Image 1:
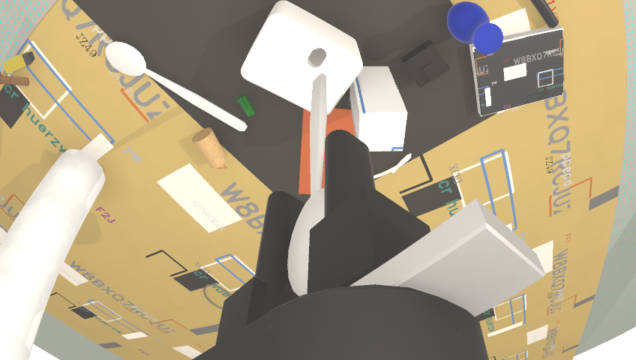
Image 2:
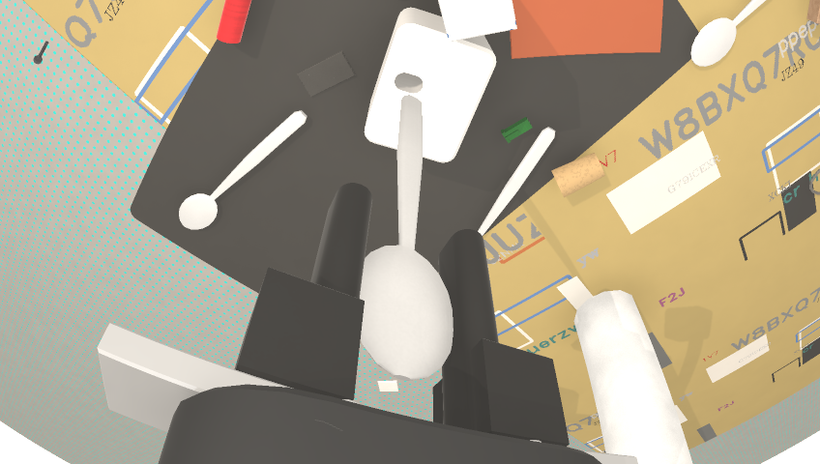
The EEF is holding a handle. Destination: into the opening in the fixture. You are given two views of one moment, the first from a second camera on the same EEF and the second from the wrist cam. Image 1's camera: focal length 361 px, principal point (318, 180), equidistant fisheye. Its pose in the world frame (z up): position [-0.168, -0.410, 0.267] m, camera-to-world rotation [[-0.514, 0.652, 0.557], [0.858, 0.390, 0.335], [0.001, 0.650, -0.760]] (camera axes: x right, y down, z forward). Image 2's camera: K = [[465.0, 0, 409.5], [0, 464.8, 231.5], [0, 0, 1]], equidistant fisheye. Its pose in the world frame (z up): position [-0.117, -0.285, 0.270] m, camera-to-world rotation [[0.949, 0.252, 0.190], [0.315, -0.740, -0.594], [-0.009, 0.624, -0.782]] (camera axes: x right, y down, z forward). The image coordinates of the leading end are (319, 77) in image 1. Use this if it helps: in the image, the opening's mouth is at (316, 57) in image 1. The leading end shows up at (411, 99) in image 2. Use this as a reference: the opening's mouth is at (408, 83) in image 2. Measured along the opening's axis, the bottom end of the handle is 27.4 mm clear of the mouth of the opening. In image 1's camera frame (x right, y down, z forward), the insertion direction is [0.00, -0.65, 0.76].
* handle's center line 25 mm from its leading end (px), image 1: (319, 96)
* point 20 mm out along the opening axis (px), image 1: (316, 69)
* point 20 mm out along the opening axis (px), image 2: (408, 97)
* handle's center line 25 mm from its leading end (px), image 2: (411, 123)
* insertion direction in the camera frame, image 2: [0.01, -0.62, 0.78]
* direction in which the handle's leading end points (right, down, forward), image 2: [0.02, -0.64, 0.77]
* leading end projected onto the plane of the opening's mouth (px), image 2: (412, 79)
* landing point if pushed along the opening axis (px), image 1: (319, 60)

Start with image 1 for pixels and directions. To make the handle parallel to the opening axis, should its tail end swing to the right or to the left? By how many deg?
1.1° right

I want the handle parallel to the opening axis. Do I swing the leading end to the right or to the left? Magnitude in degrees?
1.1° left

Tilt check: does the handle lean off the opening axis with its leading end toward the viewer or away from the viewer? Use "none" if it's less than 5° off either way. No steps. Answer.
none

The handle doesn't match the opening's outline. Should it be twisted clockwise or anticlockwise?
anticlockwise

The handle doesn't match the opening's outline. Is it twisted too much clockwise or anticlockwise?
clockwise

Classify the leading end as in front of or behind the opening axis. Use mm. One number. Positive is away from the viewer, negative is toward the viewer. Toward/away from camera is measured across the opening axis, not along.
2

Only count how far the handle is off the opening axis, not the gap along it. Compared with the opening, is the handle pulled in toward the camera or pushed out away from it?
Pushed out

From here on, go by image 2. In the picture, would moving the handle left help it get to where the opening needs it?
Yes

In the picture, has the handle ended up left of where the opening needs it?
No

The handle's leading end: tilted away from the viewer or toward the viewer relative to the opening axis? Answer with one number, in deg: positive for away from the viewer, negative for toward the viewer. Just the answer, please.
-1.2

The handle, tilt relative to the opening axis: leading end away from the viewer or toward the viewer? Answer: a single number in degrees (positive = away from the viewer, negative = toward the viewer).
-1.2
